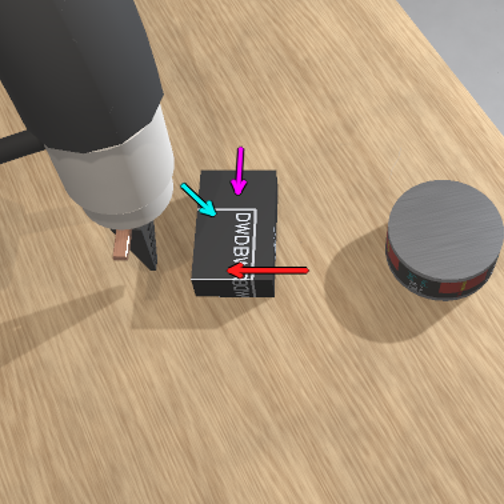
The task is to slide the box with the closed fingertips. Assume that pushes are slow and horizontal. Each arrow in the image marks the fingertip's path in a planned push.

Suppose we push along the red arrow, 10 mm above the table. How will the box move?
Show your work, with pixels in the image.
The push goes from [306, 270] to [230, 270].
In the image, it goes mostly left.
The center of mass is at [236, 232].
The push's line passes below the center of mass.
Pushing left, below the center of mass, turns it clockwise.
Answer: It slides, and turns clockwise by about 30° (seen from above).
